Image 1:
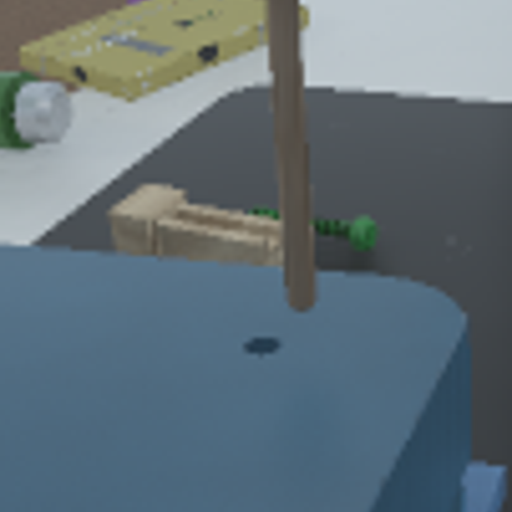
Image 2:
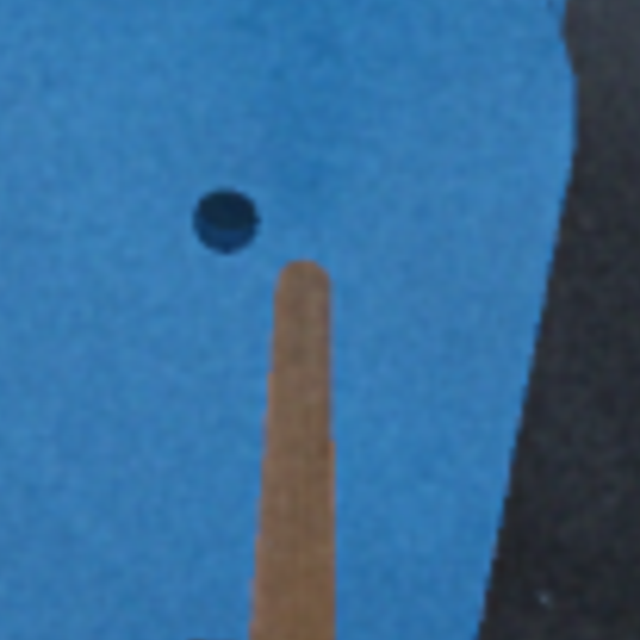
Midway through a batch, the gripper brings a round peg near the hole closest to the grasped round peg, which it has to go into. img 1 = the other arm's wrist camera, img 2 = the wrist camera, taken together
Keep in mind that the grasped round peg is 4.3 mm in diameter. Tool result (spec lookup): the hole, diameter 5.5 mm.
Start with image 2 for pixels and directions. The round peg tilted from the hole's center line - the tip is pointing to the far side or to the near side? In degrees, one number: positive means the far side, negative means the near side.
0
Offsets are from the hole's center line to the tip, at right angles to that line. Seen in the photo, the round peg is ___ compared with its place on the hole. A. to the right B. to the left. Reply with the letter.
A
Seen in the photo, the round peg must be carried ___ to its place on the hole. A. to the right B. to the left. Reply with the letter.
B
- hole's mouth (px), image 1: [262, 345]
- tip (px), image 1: [302, 310]
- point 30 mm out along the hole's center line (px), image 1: [246, 140]
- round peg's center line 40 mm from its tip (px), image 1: [283, 18]
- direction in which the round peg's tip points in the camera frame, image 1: [0.06, 0.95, 0.32]
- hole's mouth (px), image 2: [225, 221]
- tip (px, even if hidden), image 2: [304, 276]
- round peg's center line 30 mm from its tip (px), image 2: [296, 516]
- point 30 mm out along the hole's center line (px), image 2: [192, 425]
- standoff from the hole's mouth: 0.006 m
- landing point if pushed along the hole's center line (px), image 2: [305, 241]
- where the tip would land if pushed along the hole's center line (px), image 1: [305, 352]
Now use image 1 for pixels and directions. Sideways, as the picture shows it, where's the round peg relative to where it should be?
Too far right
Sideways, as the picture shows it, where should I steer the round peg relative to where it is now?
Further left
